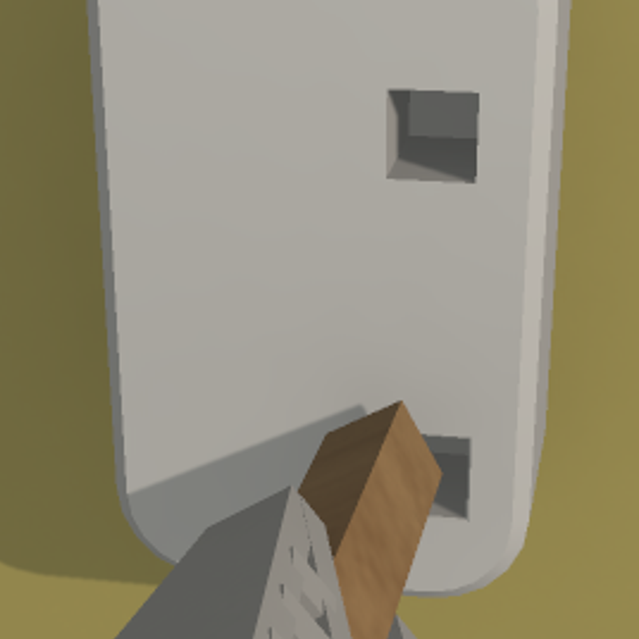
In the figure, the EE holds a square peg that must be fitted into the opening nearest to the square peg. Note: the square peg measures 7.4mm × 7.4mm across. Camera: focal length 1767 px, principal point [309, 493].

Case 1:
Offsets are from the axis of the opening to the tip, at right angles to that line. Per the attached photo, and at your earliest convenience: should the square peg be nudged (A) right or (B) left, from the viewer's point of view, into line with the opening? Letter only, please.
A
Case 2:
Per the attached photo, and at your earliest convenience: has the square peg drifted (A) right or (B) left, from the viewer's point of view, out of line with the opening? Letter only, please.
B
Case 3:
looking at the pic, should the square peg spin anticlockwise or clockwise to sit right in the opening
clockwise
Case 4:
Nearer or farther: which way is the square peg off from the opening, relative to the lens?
Nearer
